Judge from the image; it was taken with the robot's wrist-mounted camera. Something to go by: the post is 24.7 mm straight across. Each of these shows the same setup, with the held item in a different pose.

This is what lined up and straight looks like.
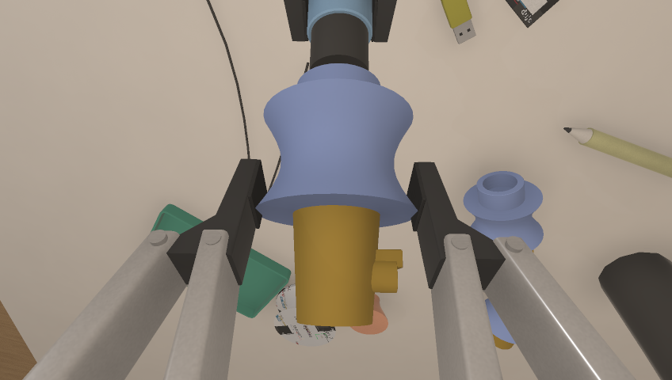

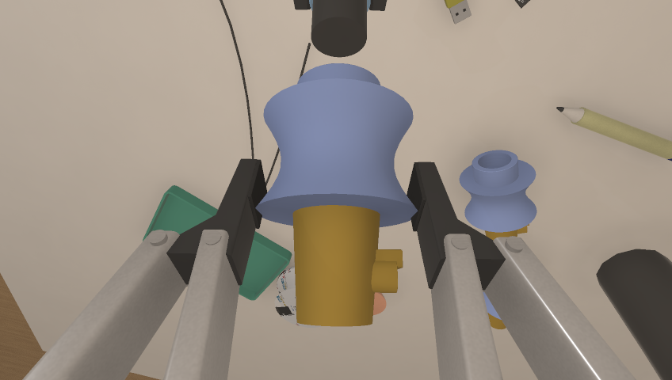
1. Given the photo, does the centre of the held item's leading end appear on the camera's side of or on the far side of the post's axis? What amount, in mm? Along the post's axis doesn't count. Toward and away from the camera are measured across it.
3.3 mm to the camera's side
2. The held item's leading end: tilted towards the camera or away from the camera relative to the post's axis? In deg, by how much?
0°
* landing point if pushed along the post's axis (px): (340, 33)

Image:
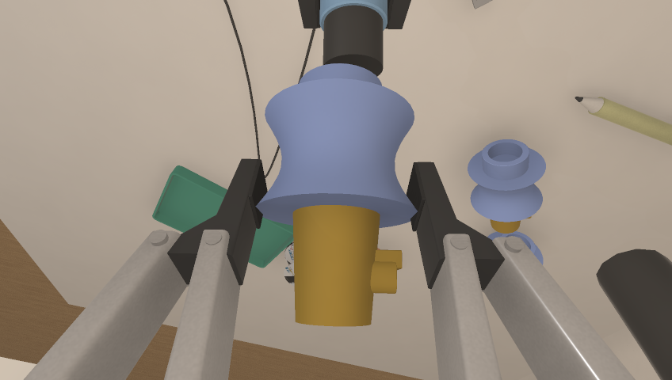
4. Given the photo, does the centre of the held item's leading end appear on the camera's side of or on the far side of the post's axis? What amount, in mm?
0.2 mm to the far side
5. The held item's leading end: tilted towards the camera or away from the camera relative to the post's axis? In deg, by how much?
10° away
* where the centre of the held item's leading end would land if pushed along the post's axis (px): (340, 69)

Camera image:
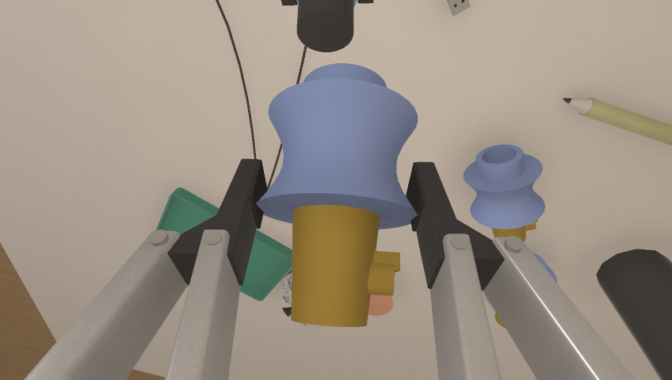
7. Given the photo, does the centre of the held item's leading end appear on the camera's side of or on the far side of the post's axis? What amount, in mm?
0.3 mm to the camera's side
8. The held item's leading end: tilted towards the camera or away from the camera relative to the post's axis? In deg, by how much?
0°
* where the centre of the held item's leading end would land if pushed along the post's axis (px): (345, 33)

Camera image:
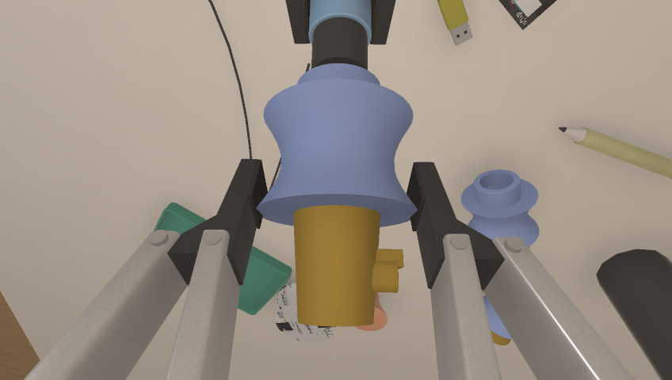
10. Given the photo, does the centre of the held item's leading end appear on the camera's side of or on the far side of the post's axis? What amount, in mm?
5.4 mm to the camera's side
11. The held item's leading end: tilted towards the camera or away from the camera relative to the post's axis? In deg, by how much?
0°
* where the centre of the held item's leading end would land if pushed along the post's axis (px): (339, 68)

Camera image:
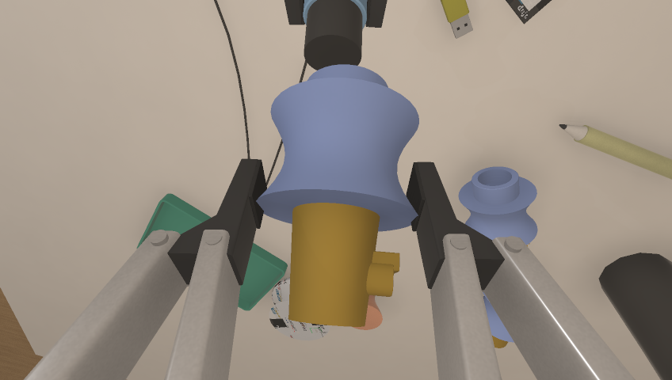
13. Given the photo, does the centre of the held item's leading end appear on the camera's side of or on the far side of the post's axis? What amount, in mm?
0.1 mm to the far side
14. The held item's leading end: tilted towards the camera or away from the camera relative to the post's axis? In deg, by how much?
1° away
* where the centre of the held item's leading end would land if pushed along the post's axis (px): (348, 57)

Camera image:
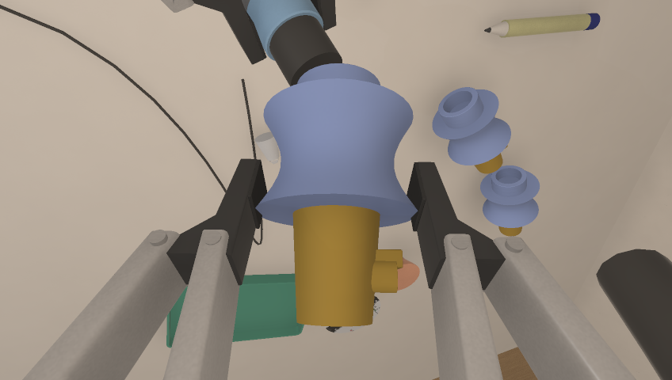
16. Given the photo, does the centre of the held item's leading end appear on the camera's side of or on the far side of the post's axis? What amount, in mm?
1.4 mm to the camera's side
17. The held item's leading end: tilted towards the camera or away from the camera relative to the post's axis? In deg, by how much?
12° away
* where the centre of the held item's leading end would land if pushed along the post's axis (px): (324, 67)

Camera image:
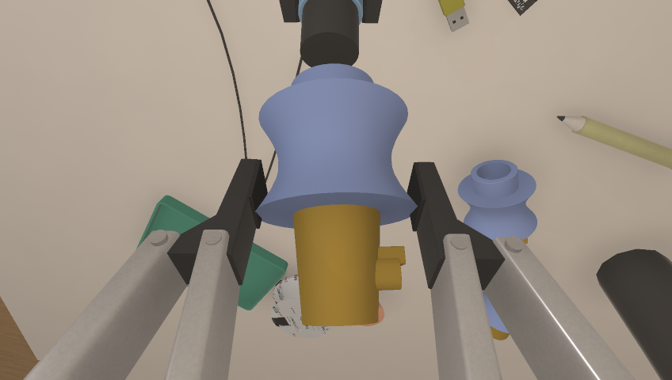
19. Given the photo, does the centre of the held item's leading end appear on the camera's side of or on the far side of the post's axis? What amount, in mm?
1.3 mm to the far side
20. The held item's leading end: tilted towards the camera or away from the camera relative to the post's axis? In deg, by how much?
1° away
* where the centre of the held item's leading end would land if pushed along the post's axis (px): (333, 56)
